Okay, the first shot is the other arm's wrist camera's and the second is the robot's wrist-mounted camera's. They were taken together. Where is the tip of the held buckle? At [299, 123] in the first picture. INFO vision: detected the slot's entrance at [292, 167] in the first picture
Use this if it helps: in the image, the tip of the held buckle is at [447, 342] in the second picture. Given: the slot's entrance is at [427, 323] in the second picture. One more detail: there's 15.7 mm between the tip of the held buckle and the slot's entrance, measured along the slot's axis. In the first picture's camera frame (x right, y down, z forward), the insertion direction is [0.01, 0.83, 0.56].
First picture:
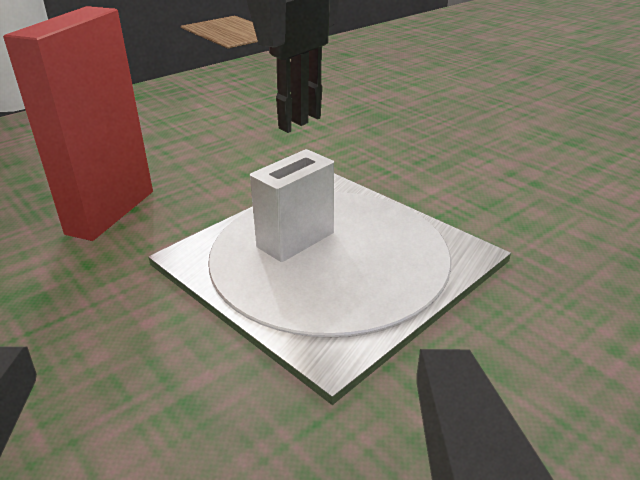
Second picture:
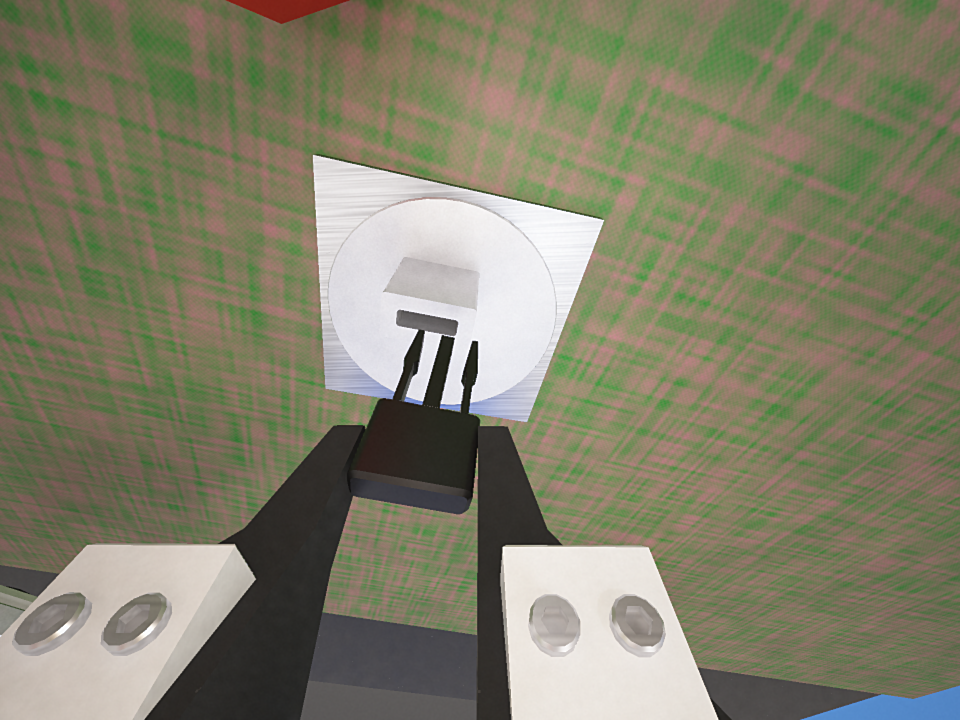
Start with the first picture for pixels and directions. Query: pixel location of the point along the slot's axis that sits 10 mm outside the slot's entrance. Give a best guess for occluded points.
[291, 145]
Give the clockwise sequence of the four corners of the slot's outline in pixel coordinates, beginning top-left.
[267, 174], [305, 156], [316, 161], [278, 179]
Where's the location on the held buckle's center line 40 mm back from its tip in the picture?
[299, 22]
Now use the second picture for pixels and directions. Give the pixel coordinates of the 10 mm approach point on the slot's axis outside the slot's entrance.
[422, 338]
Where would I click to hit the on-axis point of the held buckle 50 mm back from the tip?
[409, 492]
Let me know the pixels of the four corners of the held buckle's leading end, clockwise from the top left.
[418, 329], [478, 341], [475, 356], [416, 344]
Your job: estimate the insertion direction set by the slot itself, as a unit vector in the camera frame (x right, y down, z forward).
[0.02, -0.57, 0.82]
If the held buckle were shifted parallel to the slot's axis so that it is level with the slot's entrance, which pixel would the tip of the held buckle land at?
[452, 318]
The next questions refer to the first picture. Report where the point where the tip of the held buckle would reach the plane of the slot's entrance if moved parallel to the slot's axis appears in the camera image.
[301, 158]
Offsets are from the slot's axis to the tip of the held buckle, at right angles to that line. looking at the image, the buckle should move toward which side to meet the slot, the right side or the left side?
the left side
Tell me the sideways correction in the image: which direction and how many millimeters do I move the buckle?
Left, 3.6 mm
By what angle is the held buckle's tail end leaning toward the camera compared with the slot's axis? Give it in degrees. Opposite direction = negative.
5
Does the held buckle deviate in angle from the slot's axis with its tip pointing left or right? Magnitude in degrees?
Left, 1°
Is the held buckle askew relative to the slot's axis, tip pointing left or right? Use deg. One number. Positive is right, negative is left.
-1
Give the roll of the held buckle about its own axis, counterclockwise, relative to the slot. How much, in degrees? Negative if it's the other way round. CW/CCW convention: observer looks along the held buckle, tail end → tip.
0
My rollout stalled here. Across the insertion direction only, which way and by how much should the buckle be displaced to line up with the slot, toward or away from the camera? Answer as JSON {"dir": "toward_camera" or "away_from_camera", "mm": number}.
{"dir": "toward_camera", "mm": 8.1}
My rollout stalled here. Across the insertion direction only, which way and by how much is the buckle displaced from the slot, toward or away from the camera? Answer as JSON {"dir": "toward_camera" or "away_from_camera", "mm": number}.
{"dir": "away_from_camera", "mm": 8.1}
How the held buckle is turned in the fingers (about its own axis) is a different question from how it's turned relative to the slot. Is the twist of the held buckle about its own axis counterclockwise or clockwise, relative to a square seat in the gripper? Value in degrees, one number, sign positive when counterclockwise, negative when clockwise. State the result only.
-10
